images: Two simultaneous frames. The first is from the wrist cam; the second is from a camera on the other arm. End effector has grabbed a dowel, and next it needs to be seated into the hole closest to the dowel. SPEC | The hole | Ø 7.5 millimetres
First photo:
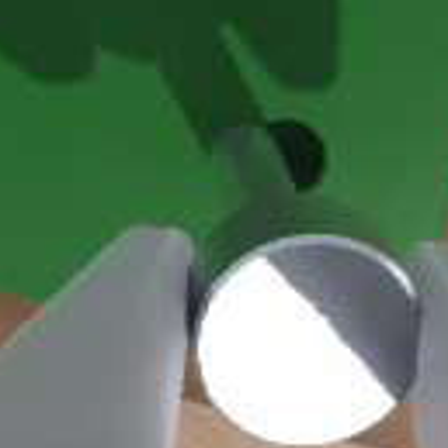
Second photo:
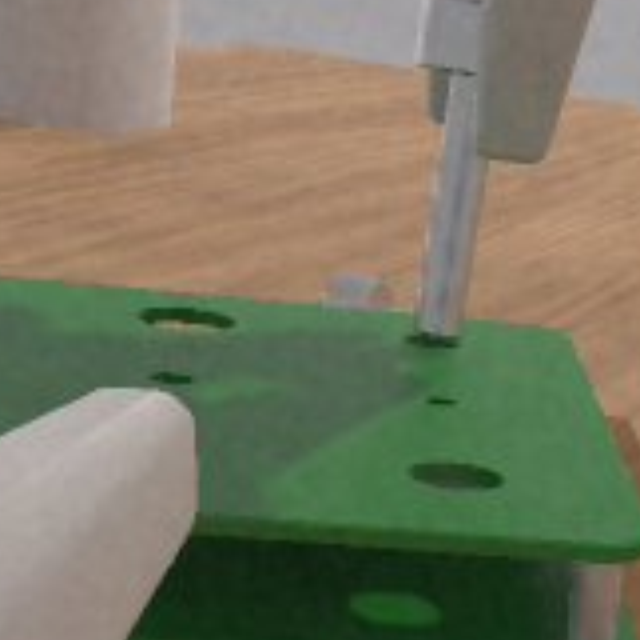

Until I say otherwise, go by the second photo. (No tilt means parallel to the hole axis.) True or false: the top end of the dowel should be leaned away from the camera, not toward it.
False
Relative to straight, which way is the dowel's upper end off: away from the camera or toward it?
Its upper end is off away from the camera.
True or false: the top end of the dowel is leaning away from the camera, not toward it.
True
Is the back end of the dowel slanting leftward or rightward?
It slants rightward.
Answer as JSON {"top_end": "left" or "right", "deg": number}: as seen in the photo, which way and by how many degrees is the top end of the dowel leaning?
{"top_end": "right", "deg": 3}
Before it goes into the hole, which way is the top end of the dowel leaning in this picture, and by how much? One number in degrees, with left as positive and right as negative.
-3°
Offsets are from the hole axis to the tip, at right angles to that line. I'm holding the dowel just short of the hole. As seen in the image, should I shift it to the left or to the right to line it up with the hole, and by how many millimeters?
To the left, 1 mm
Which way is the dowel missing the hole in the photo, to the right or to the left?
It's missing it to the right.
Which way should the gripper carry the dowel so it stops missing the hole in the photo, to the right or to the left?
It should carry it to the left.
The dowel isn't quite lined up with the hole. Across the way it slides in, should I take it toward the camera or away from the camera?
away
